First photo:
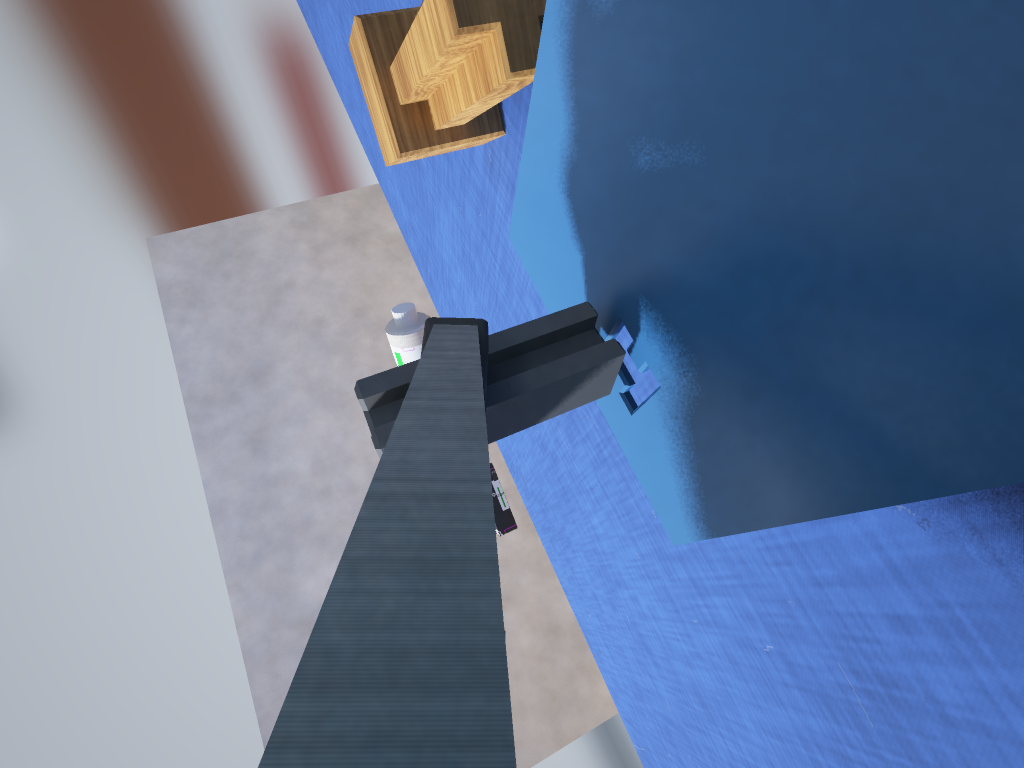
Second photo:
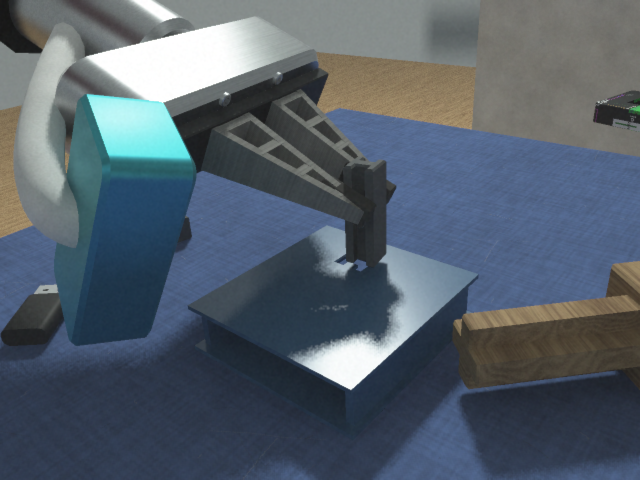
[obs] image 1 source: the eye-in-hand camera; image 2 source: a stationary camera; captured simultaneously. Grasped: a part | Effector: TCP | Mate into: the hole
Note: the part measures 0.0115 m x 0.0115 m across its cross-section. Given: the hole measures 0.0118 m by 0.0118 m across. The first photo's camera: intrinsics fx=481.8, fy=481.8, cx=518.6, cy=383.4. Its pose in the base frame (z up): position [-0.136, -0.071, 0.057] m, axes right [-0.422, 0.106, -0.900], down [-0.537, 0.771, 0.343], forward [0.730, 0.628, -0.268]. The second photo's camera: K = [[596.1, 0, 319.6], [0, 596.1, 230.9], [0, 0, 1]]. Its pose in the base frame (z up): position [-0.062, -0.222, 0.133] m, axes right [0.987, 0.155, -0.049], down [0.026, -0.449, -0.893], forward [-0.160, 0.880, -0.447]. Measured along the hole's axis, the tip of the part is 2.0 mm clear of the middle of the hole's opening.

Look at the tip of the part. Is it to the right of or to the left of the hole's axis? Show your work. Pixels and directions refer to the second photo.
Tip at (366, 259), hole at (357, 259)
Gap along the axis ≈ 2.0 mm
Pushed straight in, it lands at (366, 263)
Its miss has a component of 9.3 px to the right
Scale that way ≈ 2.6 px/mm
Offset = 9.3 / 2.6 = 3.6 mm
=> right

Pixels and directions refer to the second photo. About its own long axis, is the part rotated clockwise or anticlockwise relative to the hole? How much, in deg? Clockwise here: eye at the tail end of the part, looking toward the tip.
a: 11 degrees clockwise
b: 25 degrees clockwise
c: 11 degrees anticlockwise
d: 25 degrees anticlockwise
c

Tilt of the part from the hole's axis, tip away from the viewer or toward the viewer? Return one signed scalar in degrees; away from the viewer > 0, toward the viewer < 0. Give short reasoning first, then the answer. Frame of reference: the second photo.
If it were straight, the part would be seen about 61° from end-on
It's seen about 61° from end-on
Its tail end leans 61 - 61 = 0°
=> 0

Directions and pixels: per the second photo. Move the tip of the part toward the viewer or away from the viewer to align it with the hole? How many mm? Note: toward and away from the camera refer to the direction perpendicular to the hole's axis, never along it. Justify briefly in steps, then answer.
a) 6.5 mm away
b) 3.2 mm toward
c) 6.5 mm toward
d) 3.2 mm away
The second photo: tip at (366, 259), hole at (357, 259)
The first photo: tip at (602, 347), hole at (625, 368)
Let g be the gap along the axis, d the offset away from the second photo's camera, and s the offset to the right in the second photo
s ≈ 3.6 mm
In the second photo it looks 0.2 mm out along the axis: 0.87 g + 0.49 d = 0.2
In the first photo it looks -4.7 mm across the axis (down is positive): 0.79 d - 0.61 s = -4.7
Solving: g = 2.0 mm, d = -3.2 mm
=> d
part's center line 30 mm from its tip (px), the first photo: (430, 412)
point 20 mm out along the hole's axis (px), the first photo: (515, 412)
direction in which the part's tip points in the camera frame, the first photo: [0.90, -0.34, 0.27]
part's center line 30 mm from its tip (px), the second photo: (365, 186)
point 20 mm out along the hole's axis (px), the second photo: (356, 212)
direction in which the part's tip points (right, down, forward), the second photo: [0.05, 0.89, 0.45]
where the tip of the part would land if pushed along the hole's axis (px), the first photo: (612, 343)
